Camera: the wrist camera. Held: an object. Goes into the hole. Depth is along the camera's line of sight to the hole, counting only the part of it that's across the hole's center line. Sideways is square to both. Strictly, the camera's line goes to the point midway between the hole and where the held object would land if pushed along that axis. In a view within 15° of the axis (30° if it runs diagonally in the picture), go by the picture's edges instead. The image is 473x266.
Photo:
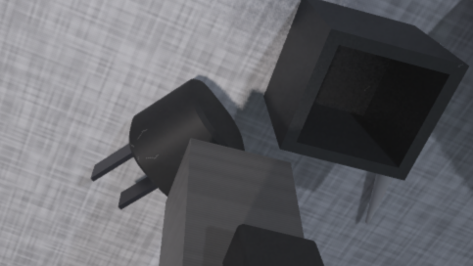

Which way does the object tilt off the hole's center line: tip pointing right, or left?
Right
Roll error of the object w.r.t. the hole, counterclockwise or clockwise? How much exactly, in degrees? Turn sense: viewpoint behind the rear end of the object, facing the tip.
0 degrees
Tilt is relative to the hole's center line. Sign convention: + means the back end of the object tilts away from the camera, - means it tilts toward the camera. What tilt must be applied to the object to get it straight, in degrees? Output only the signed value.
-9
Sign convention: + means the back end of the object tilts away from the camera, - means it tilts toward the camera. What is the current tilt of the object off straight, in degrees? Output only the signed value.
+9
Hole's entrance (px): [370, 109]
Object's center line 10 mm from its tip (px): [225, 223]
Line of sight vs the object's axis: 50 degrees
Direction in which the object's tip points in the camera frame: [0.08, -0.54, 0.84]
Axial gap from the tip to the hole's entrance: 16.5 mm
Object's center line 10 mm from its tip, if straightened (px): [228, 216]
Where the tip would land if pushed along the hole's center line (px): [220, 137]
